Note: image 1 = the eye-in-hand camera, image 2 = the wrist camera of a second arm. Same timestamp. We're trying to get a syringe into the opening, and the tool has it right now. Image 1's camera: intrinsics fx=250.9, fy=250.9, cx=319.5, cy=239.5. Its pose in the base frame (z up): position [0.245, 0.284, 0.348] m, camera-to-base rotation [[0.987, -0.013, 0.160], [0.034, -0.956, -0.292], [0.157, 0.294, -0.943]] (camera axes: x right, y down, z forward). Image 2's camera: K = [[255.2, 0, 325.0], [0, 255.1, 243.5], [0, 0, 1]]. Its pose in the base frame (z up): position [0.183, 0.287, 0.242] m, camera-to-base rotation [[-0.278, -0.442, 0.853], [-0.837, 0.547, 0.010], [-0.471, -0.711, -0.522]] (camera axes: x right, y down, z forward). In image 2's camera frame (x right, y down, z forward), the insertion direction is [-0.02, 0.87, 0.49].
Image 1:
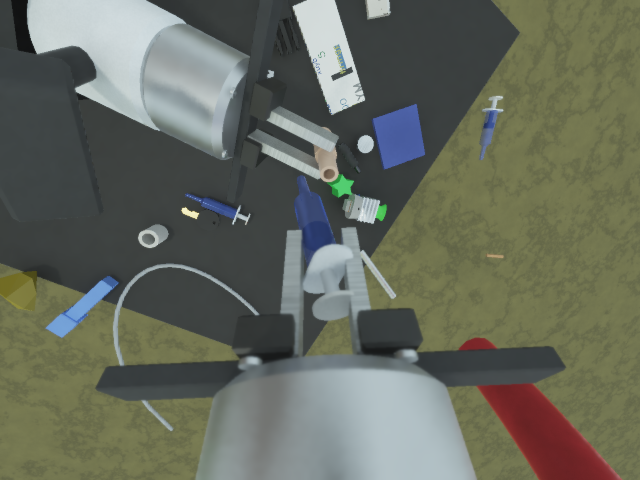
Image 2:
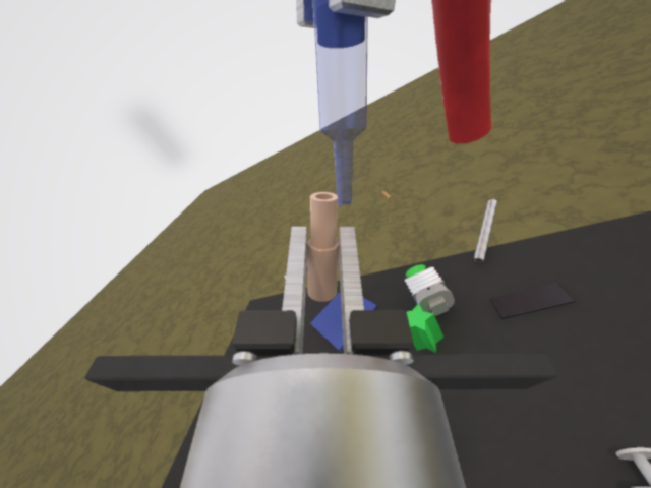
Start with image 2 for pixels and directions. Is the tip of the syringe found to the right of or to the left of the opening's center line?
Right
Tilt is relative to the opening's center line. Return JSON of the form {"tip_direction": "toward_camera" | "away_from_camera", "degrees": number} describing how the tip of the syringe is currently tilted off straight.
{"tip_direction": "toward_camera", "degrees": 6}
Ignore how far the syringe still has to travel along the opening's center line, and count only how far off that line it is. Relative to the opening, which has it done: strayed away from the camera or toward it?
toward
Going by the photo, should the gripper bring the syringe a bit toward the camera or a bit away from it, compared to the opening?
A bit away from the camera, 14.2 mm.
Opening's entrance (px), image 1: (329, 174)
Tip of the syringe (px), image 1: (301, 179)
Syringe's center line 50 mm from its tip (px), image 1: (318, 243)
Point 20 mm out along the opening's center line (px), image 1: (333, 196)
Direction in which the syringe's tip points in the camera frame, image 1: [-0.20, -0.70, 0.68]
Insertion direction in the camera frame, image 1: [-0.08, -0.73, 0.68]
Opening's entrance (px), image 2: (324, 196)
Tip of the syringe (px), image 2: (344, 203)
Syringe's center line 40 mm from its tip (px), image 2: (341, 53)
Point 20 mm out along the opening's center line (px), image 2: (325, 140)
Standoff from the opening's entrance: 2.8 mm
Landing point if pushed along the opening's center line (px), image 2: (344, 211)
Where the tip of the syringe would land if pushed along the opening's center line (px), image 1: (300, 176)
